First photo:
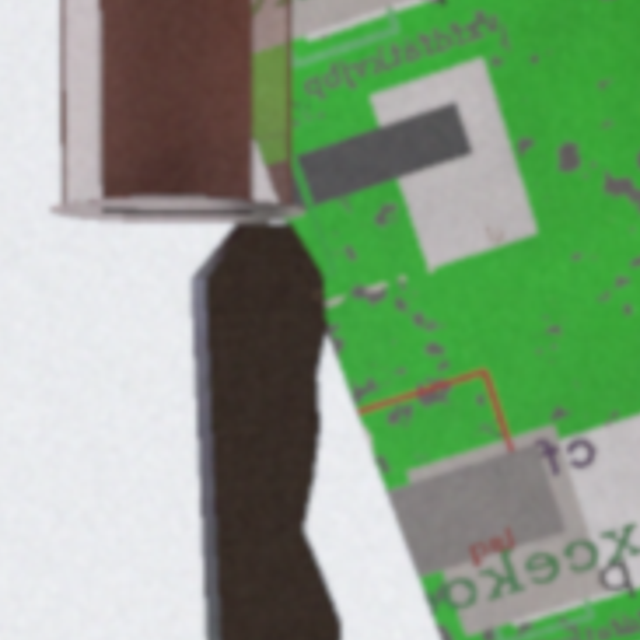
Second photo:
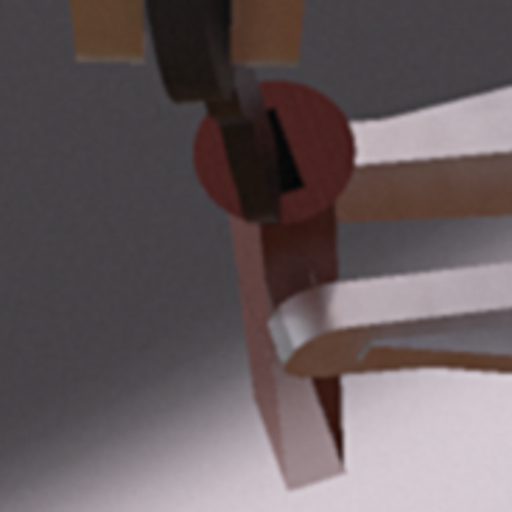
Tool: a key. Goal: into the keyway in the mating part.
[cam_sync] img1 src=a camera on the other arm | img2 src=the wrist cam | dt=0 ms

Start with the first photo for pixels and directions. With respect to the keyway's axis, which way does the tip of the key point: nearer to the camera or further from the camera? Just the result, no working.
nearer
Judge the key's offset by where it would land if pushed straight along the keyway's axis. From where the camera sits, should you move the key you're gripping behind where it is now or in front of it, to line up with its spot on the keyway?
In front
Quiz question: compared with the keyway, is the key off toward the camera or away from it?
Away from it
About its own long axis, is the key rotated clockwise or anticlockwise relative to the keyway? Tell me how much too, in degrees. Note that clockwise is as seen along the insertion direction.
17° clockwise
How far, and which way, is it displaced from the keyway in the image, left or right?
4.8 mm right
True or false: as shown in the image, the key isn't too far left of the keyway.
True
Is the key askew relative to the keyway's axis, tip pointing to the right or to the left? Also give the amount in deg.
2° left
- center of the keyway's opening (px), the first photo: (177, 210)
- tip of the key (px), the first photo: (263, 222)
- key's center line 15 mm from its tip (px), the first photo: (273, 488)
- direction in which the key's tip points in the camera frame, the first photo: [-0.03, -0.98, -0.18]
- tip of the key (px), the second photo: (265, 205)
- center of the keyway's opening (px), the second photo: (274, 151)
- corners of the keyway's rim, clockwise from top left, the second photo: (244, 116), (275, 107), (305, 187), (274, 197)
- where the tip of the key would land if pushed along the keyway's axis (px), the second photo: (266, 207)
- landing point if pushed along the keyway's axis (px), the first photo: (263, 215)
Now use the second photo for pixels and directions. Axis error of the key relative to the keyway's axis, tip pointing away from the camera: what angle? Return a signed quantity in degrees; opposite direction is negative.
3
